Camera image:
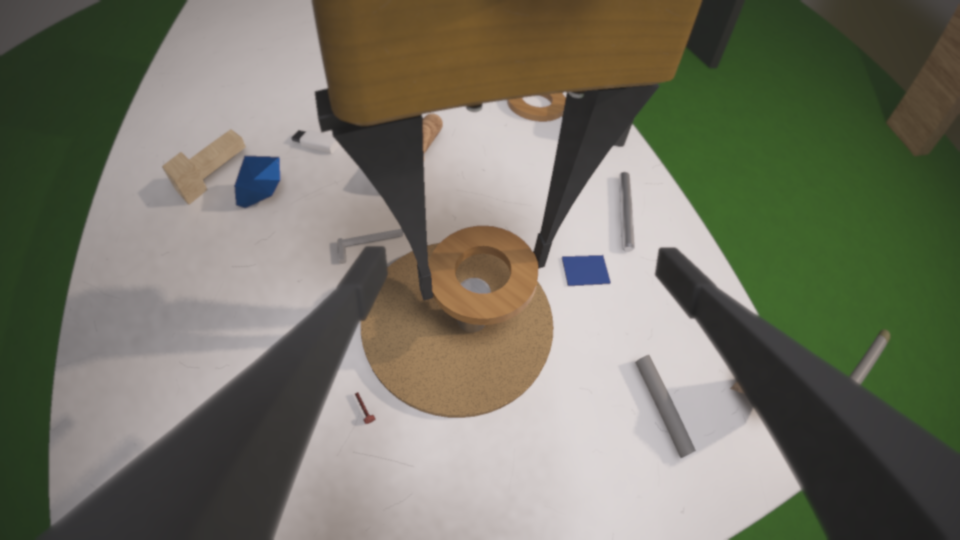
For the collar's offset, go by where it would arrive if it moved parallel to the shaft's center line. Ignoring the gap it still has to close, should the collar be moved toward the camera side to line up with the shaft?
Yes

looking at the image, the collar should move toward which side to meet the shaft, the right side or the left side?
the left side

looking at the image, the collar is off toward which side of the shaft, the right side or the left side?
the right side

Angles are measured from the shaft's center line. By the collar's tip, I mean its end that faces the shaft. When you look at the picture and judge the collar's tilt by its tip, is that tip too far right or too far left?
The tip is too far right.
